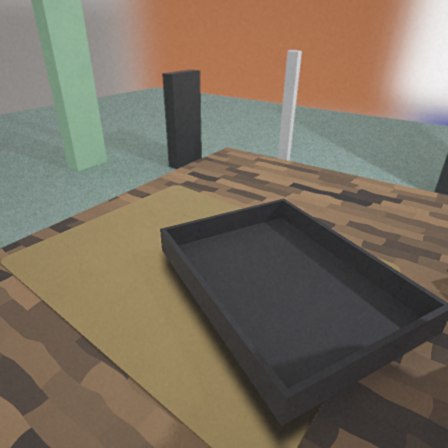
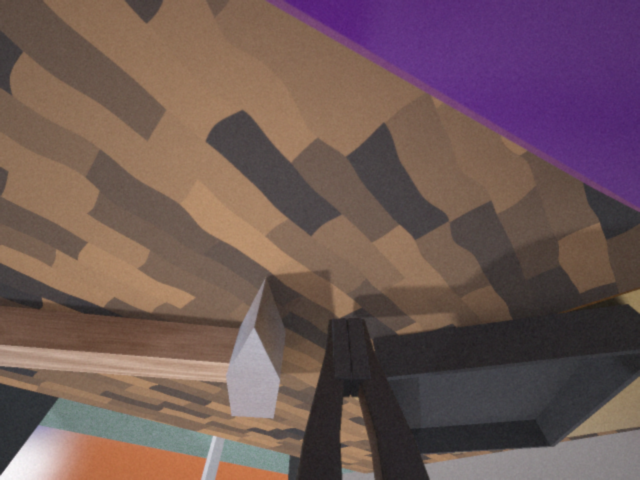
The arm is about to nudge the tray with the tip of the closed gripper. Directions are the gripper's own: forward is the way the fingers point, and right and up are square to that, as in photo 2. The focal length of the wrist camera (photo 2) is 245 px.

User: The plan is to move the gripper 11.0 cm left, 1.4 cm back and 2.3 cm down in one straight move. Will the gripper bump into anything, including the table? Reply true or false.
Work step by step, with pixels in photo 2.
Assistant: Path of the gripper's tip: [346, 329] to [137, 381]
Height above the table: 1.2 cm to 2.6 cm
After 2.5 cm, a finger hits the hammer at [275, 373].
Answer: true
